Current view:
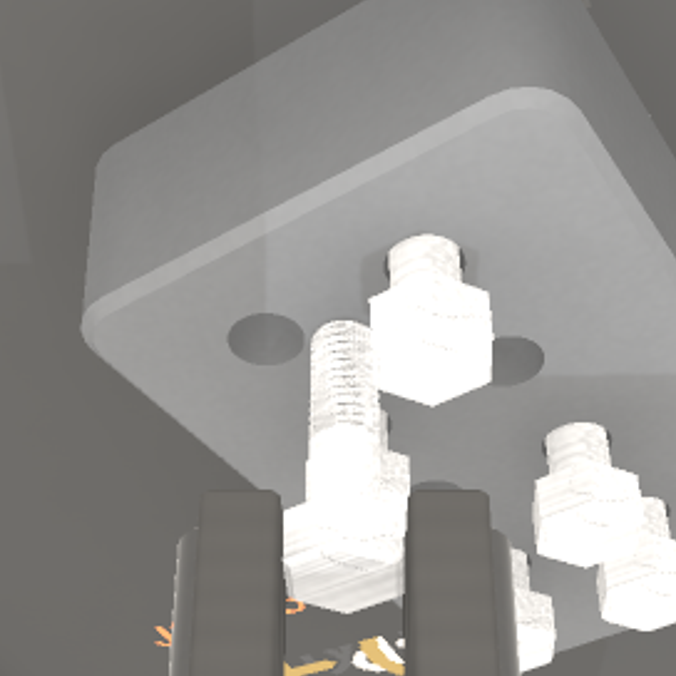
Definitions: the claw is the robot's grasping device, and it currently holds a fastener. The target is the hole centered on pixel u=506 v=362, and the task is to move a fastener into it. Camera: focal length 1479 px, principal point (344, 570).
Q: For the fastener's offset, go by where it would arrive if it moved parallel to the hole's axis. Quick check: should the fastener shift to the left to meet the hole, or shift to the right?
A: It should shift to the right.

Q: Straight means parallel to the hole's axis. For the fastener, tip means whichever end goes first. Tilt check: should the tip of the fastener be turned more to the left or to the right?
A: left

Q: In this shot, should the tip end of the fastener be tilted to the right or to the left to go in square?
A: It should be tilted to the left.

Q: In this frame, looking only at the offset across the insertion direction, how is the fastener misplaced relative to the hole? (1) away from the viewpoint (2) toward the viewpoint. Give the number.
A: 2

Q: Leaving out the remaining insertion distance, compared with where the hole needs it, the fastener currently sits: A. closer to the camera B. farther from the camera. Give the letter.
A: A
